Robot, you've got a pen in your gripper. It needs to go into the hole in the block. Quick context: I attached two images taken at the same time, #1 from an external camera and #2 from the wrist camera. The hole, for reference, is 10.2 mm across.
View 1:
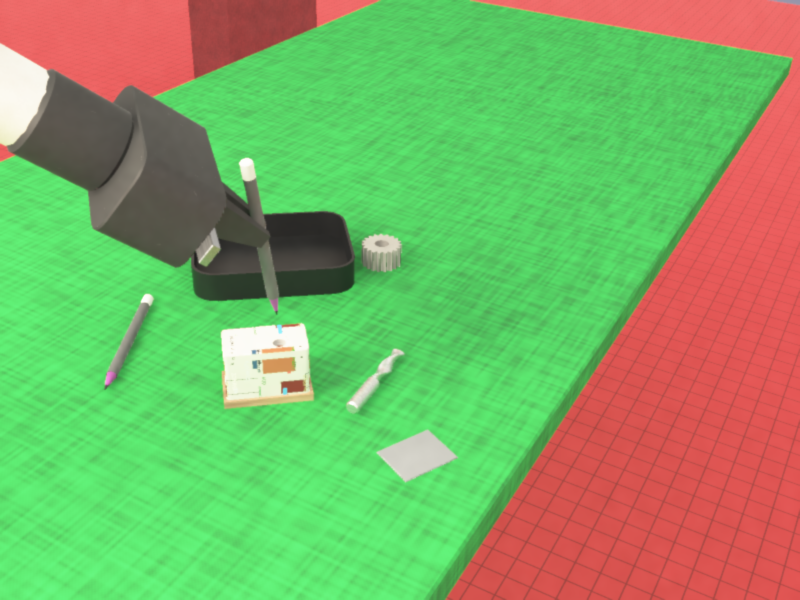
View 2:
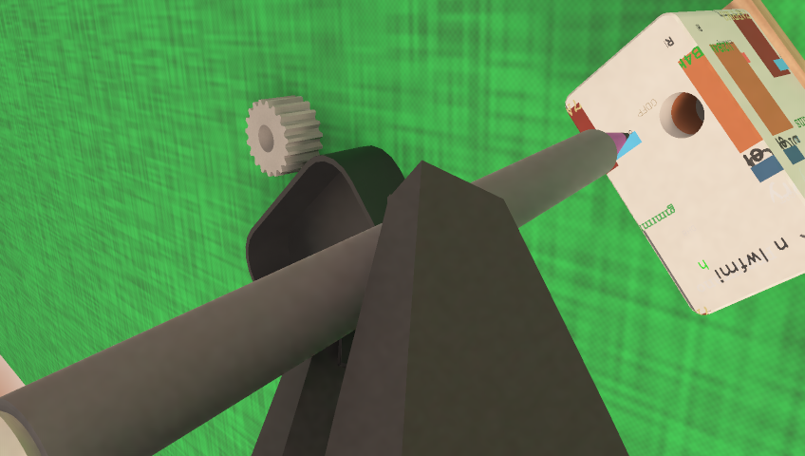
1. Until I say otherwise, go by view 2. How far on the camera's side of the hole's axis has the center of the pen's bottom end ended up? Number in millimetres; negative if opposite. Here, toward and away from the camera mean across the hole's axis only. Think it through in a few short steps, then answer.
View 2: leading end at (627, 135), hole at (681, 115)
View 1: leading end at (277, 314), hole at (279, 342)
Let g be the gap along the axis, d the offset away from view 2's camera, and s the offset downward in view 2
s ≈ 0.9 mm
In view 2 it looks 10.3 mm out along the axis: 0.43 g + 0.9 d - 0.01 s = 10.3
In view 1 it looks 20.4 mm out along the axis: 0.82 g + 0.55 d + 0.15 s = 20.4
Solving: g = 25.1 mm, d = -0.5 mm
So: 0.5

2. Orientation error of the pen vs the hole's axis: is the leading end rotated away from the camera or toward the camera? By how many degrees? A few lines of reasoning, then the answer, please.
Leading end at (627, 135)
50 mm back along its center line: (507, 198)
If it were straight, that would be at (457, 183)
The difference has a component of 40.9 px toward the camera
At about 5.18 px/mm, that's 40.9 / 5.18 = 7.9 mm
Its back end leans asin(7.9 / 50) = 9° that way, so its leading end points away from the camera
So: Away, 9°

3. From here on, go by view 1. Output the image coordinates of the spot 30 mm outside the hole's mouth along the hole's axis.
(278, 308)

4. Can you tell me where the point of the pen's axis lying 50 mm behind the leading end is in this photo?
(266, 260)

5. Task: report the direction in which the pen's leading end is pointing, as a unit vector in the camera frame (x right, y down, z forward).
[0.07, 0.75, 0.66]

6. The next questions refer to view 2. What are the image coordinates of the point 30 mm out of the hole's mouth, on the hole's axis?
(611, 134)

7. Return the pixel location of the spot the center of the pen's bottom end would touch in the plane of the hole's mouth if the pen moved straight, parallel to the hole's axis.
(684, 118)

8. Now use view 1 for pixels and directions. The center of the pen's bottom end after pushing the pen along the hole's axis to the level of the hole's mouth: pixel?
(278, 343)
